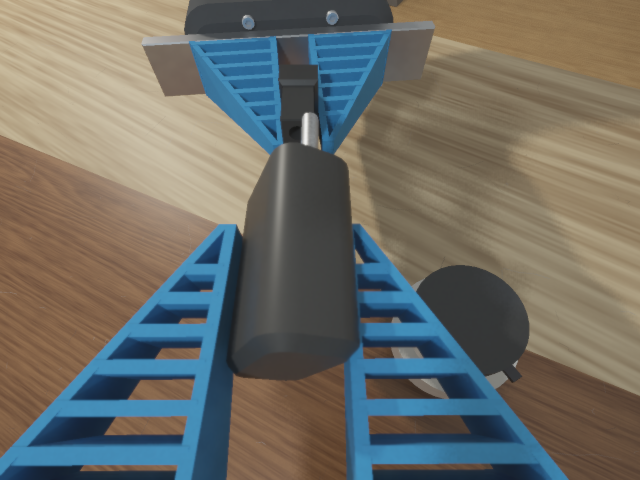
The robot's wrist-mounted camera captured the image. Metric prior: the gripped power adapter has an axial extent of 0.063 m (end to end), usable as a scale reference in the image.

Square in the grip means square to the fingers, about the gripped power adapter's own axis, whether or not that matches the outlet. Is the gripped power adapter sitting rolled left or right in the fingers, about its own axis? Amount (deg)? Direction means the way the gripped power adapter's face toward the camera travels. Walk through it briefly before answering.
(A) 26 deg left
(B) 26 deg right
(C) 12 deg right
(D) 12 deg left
Across its tip, its midline runs from (290, 140) to (303, 145)
Square in the fingers, that would run from (289, 142) to (303, 142)
So it's rolled about 26° right
Final answer: B

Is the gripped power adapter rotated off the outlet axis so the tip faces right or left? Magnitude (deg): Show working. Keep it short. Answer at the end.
Tip at (296, 142)
50 mm back along its center line: (289, 306)
If it were straight, that would be at (289, 306)
The difference has a component of 0.0 px right
At about 4.69 px/mm, that's 0.0 / 4.69 = 0.0 mm
Its rear end leans asin(0.0 / 50) = 0° that way
Final answer: 0 deg

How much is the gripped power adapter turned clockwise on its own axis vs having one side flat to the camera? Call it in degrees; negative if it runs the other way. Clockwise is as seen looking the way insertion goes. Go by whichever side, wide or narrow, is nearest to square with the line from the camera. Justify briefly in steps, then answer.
Across its tip, its midline runs from (290, 140) to (303, 145)
Square to the camera, that would run from (289, 142) to (303, 143)
So it's rolled about 20° clockwise
Final answer: 20

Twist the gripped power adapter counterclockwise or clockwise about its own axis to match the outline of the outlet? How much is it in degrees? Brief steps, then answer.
Across its tip, its midline runs from (290, 140) to (303, 145)
Matched to the outlet, that would run from (289, 142) to (303, 142)
So it's rolled about 26° clockwise
Final answer: counterclockwise, 26 deg

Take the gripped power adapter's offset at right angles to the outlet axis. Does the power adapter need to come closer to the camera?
No.
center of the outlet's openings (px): (299, 155)
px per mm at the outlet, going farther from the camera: 2.2
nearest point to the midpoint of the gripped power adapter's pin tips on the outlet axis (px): (298, 173)
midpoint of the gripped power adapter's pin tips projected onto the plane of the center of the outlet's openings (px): (297, 123)
